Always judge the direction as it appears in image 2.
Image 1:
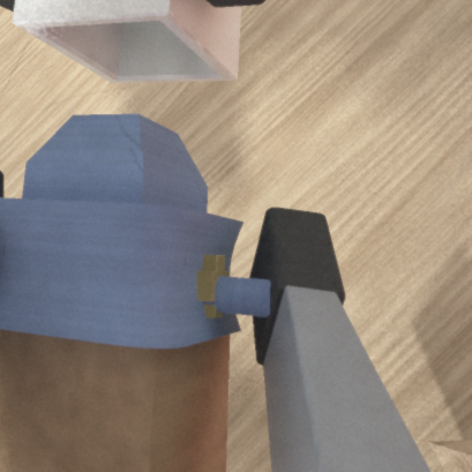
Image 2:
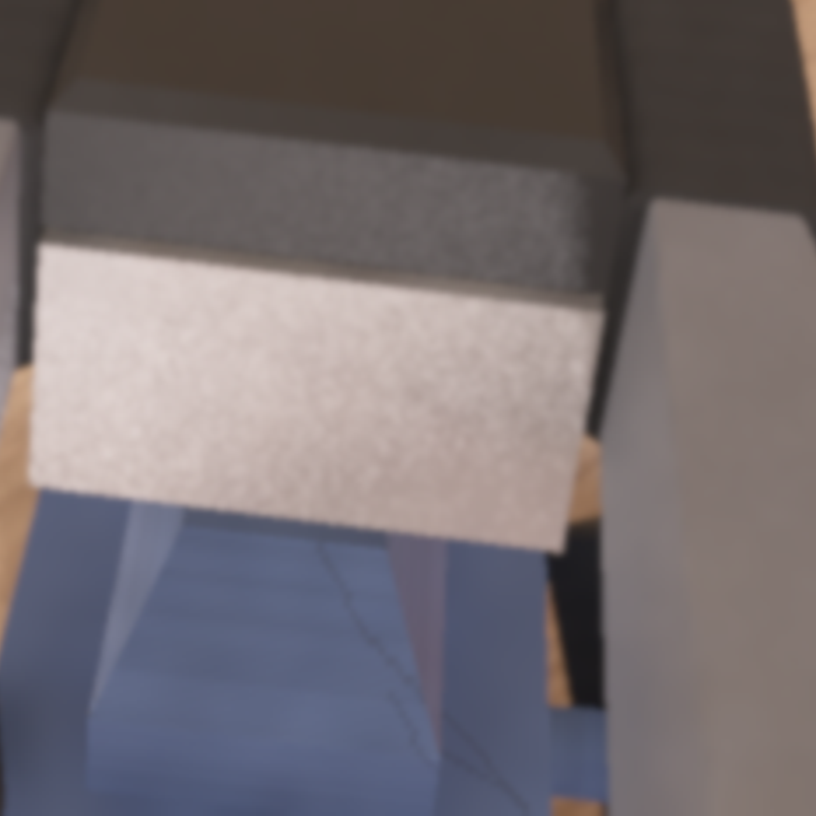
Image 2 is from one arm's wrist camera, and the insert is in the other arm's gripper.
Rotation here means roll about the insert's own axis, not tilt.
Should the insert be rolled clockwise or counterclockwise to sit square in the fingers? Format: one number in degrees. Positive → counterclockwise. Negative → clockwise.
25
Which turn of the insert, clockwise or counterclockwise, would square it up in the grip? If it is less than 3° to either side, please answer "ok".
counterclockwise
